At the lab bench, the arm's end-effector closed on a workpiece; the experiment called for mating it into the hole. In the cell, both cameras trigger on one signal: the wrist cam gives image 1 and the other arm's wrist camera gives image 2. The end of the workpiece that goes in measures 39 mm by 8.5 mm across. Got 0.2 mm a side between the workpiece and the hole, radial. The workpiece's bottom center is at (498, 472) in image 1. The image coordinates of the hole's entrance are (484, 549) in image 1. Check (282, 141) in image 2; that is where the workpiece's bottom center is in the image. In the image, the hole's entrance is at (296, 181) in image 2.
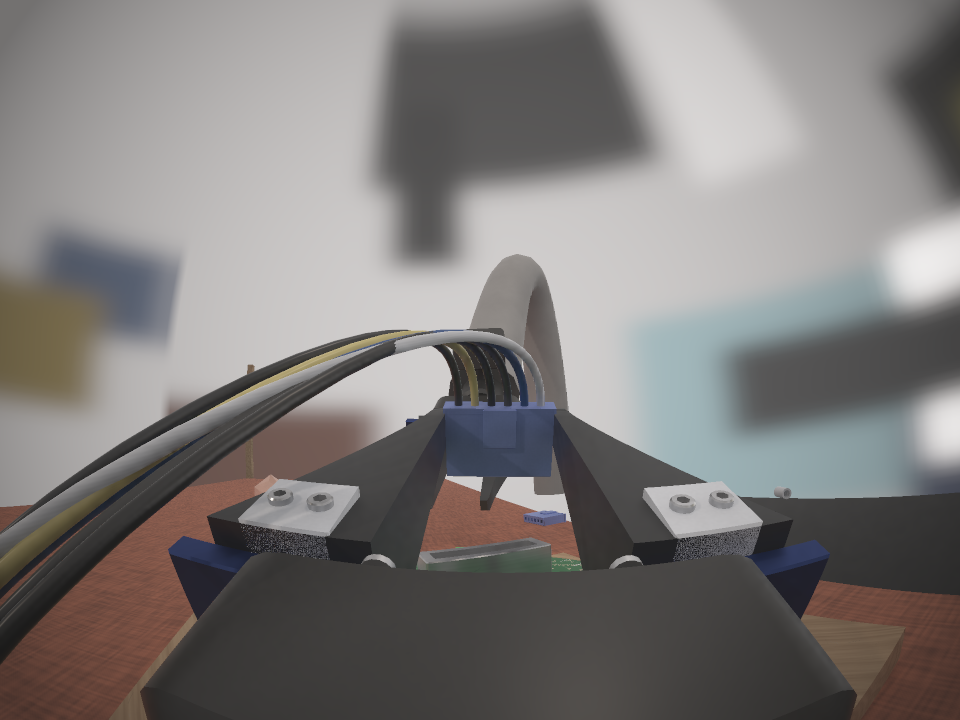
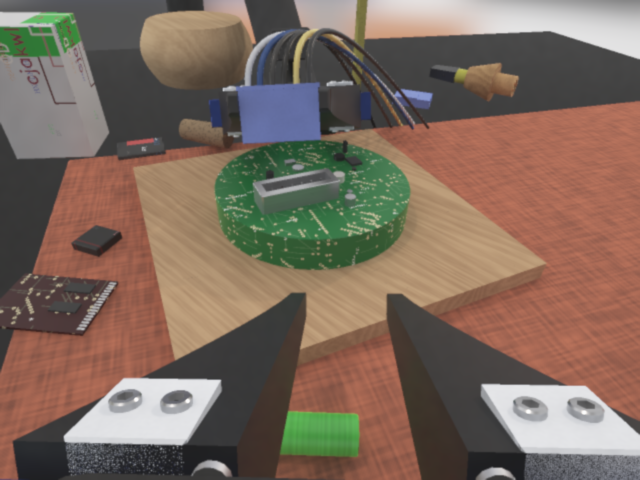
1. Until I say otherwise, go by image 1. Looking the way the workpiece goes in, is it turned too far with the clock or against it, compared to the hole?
With it
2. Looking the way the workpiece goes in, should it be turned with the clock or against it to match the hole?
Against it
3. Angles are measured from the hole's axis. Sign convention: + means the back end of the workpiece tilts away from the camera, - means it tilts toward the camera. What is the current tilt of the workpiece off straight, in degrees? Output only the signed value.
-23
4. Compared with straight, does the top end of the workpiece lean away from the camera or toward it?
toward
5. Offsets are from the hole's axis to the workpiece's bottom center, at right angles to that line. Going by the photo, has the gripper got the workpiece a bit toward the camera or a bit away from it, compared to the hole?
A bit away from the camera, 8.7 mm.
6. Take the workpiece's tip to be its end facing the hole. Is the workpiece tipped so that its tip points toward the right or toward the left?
Its tip points toward the left.
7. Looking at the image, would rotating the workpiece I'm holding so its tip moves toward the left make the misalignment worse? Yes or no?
Yes
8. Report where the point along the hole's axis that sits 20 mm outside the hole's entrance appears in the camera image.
(481, 496)
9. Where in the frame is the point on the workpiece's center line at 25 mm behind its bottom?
(499, 410)
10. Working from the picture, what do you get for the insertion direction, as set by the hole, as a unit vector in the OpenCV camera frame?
[0.06, 0.98, -0.21]
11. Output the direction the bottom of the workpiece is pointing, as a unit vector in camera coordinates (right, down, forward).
[0.00, 0.98, 0.18]
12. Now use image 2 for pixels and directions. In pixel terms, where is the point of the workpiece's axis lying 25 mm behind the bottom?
(278, 89)
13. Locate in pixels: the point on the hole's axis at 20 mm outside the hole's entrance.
(296, 148)
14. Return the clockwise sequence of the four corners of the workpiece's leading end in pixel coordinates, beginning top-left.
(243, 143), (245, 143), (320, 139), (320, 140)
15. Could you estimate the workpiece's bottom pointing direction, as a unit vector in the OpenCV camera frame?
[0.05, 0.96, 0.27]
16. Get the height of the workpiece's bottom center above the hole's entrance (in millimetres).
28.2 mm
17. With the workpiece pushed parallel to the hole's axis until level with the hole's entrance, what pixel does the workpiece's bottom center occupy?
(284, 189)
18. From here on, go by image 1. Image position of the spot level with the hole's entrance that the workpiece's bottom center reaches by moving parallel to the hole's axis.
(502, 543)
